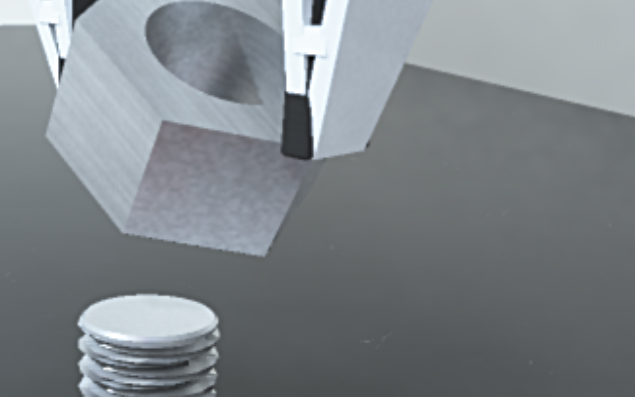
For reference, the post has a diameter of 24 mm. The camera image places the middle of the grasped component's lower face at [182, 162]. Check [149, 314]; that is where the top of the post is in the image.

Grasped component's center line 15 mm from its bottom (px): [213, 82]
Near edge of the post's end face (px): [148, 336]
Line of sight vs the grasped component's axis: 55 deg
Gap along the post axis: 25 mm
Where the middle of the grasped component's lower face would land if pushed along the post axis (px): [178, 313]
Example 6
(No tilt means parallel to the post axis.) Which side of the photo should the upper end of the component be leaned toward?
The left.
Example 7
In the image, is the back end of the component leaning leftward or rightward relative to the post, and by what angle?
Rightward, 16°
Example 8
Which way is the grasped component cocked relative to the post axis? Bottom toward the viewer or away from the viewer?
Away
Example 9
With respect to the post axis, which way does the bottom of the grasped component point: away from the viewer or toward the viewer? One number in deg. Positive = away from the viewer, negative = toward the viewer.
+26
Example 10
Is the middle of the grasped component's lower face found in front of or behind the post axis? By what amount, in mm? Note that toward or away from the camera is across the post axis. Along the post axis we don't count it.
1 mm behind
